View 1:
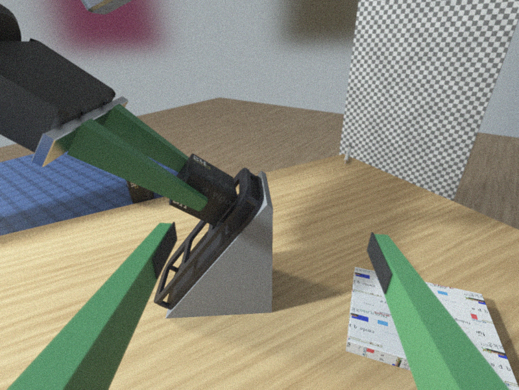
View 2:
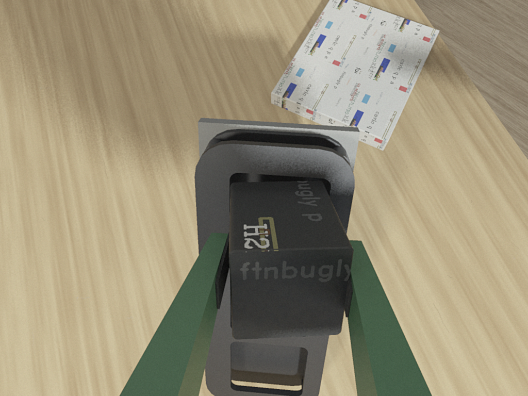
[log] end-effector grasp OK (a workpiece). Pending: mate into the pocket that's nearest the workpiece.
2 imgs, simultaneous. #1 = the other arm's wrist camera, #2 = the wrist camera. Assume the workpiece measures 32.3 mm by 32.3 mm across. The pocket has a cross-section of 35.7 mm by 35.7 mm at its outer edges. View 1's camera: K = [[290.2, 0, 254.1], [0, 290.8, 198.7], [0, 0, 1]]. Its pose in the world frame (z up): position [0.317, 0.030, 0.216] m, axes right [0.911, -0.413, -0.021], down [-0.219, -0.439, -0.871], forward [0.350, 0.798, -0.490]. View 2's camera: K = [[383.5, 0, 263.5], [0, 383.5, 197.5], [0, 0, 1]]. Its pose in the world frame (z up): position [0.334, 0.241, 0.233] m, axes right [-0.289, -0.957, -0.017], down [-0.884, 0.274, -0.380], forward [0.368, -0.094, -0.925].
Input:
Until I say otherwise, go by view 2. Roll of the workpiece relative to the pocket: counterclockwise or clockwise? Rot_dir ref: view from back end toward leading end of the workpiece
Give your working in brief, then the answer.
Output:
Across its leading end, its midline runs from [231, 222] to [319, 219]
Matched to the pocket, that would run from [231, 221] to [319, 220]
So it's rolled about 2° counterclockwise
So: counterclockwise
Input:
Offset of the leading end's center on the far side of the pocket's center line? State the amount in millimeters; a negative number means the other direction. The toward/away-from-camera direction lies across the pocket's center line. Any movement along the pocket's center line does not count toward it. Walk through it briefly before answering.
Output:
View 2: leading end at [276, 220], pocket at [277, 219]
View 1: leading end at [223, 201], pocket at [225, 203]
Let g be the gap along the axis, d the offset away from view 2's camera, and s the offset to the right in view 2
s ≈ -0.5 mm
In view 2 it looks 0.7 mm out along the axis: 0.53 g + 0.85 d = 0.7
In view 1 it looks 2.4 mm out along the axis: 0.97 g + 0.12 d - 0.23 s = 2.4
Solving: g = 2.4 mm, d = -0.7 mm
So: -0.7
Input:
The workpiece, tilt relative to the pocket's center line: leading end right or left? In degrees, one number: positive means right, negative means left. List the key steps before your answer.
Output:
Leading end at [276, 220]
30 mm back along its center line: [285, 275]
If it were straight, that would be at [271, 275]
The difference has a component of 14.5 px right
At about 3.39 px/mm, that's 14.5 / 3.39 = 4.3 mm
Its back end leans asin(4.3 / 30) = 8° that way, so its leading end points left
So: -8
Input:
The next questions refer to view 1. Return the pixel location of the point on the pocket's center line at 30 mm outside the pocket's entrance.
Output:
[194, 183]
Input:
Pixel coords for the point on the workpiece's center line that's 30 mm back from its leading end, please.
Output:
[191, 183]
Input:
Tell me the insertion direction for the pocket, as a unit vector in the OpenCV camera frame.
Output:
[0.79, 0.51, 0.33]
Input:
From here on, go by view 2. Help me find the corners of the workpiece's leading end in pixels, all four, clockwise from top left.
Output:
[230, 182], [323, 180], [316, 255], [232, 258]
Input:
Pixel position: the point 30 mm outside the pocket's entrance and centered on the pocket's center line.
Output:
[273, 271]
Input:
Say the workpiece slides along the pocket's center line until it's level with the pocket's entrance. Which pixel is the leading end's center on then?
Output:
[276, 217]
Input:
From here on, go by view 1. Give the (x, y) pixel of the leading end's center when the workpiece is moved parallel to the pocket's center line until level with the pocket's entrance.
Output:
[226, 202]
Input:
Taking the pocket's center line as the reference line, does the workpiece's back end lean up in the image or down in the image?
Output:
down
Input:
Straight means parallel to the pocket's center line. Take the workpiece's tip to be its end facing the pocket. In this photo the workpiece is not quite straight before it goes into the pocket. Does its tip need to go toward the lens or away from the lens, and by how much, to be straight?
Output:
Toward the lens, 8°
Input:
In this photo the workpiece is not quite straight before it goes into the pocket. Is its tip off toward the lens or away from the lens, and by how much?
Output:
Away from the lens, 8°
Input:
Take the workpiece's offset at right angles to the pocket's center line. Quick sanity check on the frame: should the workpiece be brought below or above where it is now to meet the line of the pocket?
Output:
Below
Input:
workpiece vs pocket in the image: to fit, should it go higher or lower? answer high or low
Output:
low
